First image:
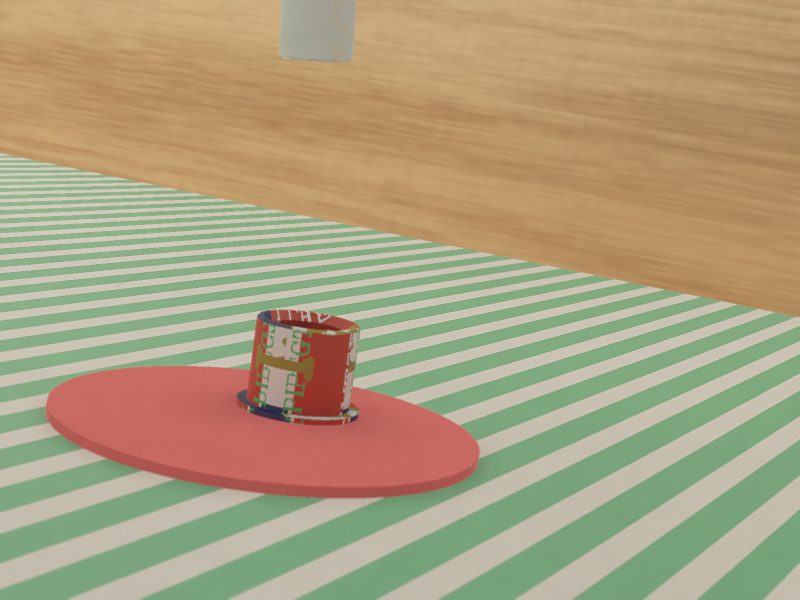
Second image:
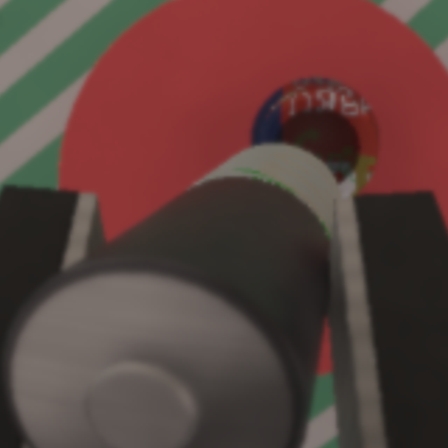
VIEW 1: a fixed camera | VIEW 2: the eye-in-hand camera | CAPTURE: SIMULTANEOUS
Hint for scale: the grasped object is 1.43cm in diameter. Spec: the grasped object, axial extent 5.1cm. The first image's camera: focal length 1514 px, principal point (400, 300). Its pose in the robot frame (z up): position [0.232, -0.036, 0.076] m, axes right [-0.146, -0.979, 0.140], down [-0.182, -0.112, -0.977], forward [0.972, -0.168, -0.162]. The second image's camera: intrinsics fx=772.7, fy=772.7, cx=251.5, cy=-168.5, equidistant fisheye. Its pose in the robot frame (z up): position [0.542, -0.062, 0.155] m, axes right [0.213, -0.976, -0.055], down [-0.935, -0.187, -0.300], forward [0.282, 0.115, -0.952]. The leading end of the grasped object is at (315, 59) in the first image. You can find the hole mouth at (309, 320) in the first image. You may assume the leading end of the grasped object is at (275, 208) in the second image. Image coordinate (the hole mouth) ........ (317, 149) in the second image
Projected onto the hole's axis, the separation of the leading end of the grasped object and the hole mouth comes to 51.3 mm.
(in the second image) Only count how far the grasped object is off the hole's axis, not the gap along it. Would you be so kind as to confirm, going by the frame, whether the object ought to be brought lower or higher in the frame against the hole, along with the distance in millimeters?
Higher, 1 mm
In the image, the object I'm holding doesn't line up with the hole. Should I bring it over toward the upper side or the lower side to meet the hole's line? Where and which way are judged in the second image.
upper
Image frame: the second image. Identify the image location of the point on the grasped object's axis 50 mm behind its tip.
(145, 403)
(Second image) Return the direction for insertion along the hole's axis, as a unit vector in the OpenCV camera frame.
[0.05, 0.30, 0.95]
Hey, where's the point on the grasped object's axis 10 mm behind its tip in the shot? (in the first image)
(318, 6)
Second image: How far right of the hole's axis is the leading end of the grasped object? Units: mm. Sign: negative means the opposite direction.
-6
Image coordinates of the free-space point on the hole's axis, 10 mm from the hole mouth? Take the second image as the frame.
(319, 156)
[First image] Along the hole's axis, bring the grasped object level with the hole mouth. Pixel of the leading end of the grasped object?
(282, 319)
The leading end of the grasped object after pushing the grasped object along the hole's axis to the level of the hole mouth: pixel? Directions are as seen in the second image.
(282, 155)
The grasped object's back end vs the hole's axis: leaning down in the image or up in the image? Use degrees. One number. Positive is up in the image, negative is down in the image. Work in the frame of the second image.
-0.5
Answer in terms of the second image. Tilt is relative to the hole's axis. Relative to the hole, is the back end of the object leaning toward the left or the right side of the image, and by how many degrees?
Toward the left side, 5.0 degrees
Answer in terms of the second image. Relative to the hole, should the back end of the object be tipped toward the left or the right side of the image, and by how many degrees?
Toward the right side, 5.0 degrees
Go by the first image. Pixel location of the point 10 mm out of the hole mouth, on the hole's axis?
(315, 271)
